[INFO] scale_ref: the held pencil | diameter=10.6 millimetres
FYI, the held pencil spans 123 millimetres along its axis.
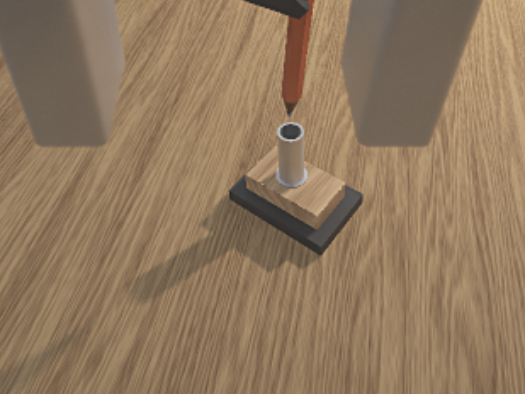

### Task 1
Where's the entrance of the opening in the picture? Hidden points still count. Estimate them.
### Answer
[290, 131]

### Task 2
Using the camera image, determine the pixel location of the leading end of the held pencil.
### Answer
[289, 116]

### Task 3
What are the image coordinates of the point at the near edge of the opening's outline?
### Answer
[290, 139]

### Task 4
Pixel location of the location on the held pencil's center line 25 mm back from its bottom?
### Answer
[292, 83]

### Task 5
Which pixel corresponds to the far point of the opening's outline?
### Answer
[290, 124]

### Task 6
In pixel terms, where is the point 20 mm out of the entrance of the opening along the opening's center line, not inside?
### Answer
[289, 104]

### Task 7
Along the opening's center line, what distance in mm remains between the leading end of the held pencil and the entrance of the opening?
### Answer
14.0 mm

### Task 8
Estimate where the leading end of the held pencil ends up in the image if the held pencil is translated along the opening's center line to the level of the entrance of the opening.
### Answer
[289, 135]

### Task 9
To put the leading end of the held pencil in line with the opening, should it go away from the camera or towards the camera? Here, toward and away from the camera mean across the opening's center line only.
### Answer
away

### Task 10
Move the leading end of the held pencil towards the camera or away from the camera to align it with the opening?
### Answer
away

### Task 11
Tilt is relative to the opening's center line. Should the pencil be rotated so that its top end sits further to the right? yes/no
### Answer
no

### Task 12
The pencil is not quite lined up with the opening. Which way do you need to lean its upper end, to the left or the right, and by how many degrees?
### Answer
To the left, 5°

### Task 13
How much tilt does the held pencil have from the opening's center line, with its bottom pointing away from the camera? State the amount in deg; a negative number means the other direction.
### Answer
5
